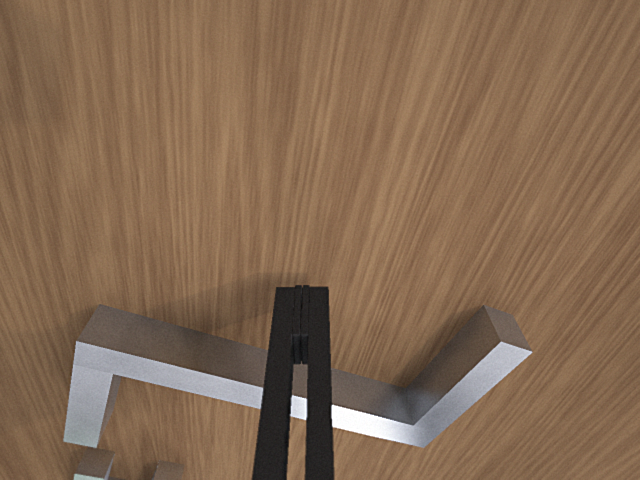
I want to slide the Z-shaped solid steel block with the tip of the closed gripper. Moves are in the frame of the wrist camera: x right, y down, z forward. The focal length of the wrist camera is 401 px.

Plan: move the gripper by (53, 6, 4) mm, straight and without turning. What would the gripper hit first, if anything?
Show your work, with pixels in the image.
Path of the gripper's tip: (303, 299) to (451, 313)
Height above the table: 10 mm to 10 mm
Nothing is in the way.
Answer: Nothing

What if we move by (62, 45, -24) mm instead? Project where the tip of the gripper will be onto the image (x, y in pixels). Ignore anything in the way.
(514, 465)

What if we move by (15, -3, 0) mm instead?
(344, 289)
